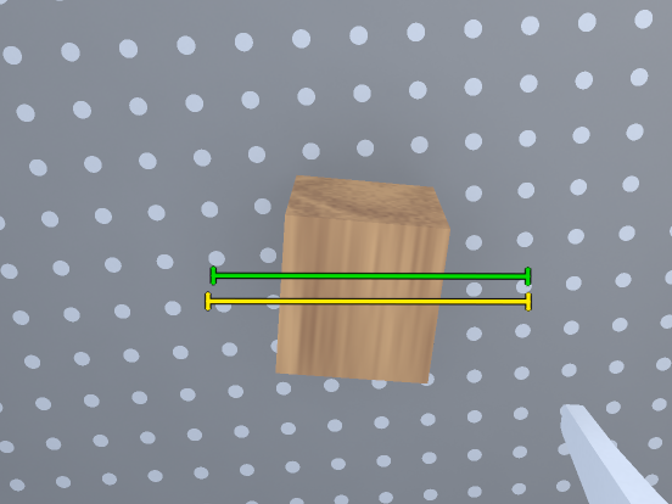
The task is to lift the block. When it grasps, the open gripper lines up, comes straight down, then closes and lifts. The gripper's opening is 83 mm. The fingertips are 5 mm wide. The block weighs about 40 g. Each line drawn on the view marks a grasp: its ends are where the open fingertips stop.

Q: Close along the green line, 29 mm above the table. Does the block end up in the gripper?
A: Yes.
